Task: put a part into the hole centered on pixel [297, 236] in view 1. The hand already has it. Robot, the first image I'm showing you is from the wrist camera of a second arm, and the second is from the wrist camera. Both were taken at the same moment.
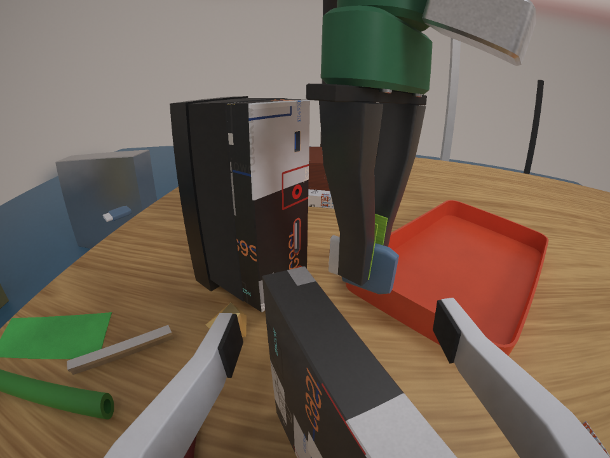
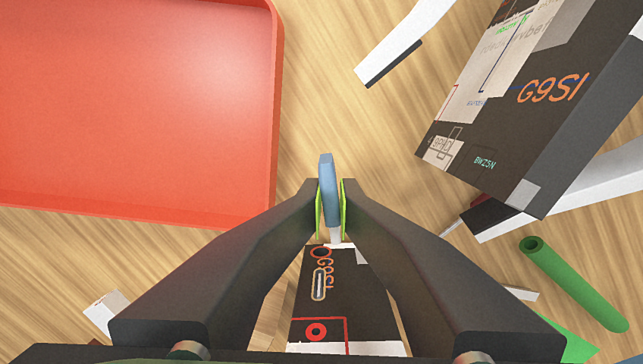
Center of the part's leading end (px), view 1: [331, 254]
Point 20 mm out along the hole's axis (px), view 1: [320, 246]
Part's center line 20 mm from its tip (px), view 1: [361, 264]
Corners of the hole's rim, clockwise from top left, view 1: [294, 221], [299, 218], [299, 250], [294, 253]
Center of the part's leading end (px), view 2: [335, 232]
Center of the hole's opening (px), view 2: [319, 283]
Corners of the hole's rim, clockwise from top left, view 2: [315, 269], [324, 269], [323, 298], [312, 299]
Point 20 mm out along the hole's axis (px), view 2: [316, 253]
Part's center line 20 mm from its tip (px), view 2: [330, 196]
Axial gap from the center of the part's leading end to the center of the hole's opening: 35.4 mm
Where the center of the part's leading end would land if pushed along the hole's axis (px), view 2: [338, 289]
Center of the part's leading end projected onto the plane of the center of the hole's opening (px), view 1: [285, 235]
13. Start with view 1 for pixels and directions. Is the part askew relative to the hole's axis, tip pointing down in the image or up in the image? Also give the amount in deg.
3.0° down
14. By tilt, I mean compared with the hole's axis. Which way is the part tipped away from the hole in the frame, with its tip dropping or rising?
dropping
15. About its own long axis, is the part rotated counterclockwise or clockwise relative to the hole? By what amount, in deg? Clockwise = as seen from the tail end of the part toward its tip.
0.3° clockwise
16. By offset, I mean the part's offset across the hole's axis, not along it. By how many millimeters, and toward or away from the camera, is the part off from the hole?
12.4 mm toward the camera.
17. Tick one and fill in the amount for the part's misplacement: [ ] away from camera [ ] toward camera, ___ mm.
Toward camera, 12.4 mm
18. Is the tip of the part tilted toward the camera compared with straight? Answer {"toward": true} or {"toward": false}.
{"toward": true}
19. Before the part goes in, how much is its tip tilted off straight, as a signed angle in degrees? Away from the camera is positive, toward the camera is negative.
-2.9°
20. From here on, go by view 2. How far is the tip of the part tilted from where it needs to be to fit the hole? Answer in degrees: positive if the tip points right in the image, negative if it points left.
+4.1°
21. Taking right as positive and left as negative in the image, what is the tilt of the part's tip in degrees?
4.1°
